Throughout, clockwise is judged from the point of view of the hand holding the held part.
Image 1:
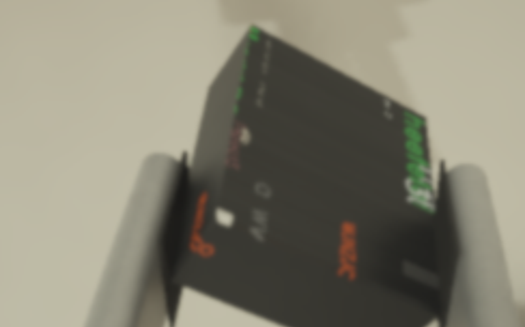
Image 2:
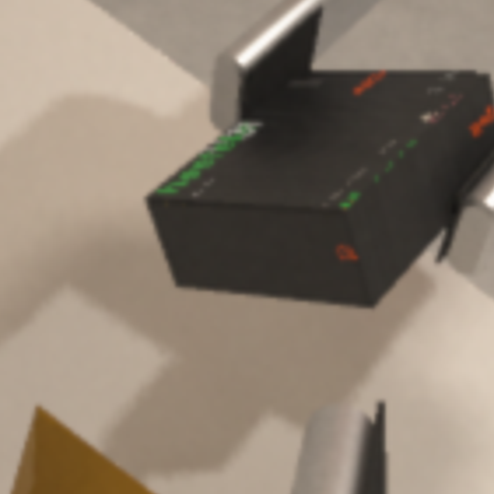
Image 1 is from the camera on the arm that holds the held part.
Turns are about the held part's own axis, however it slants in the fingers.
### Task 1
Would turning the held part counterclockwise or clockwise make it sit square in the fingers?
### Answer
counterclockwise
